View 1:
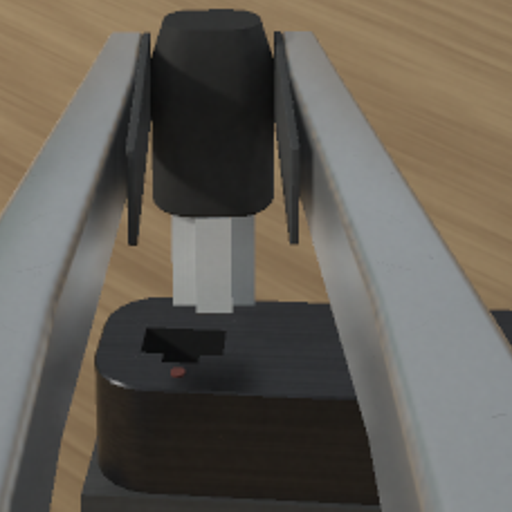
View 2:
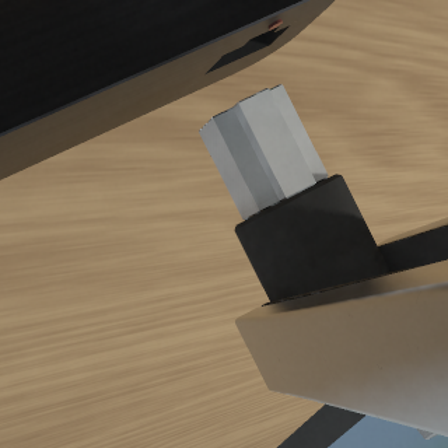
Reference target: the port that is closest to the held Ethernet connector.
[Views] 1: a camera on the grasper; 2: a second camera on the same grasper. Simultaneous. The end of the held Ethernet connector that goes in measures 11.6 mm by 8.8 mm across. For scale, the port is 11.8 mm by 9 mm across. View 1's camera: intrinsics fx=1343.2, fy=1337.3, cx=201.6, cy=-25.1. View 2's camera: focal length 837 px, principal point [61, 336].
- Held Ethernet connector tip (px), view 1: [213, 294]
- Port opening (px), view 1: [184, 341]
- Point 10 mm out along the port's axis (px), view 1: [183, 279]
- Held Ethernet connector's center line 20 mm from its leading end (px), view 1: [212, 167]
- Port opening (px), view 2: [247, 49]
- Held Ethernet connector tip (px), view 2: [239, 107]
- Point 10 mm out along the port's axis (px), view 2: [278, 112]
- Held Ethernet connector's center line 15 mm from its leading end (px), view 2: [285, 199]
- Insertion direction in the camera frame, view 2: [-0.45, -0.89, -0.01]
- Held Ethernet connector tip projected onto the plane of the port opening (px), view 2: [218, 66]
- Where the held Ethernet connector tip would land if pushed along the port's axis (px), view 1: [214, 335]
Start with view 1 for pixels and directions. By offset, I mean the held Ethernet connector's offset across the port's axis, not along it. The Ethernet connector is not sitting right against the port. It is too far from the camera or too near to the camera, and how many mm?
Too far from the camera, by 1.4 mm.
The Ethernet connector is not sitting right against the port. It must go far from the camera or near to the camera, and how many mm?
Near to the camera, by 1.4 mm.
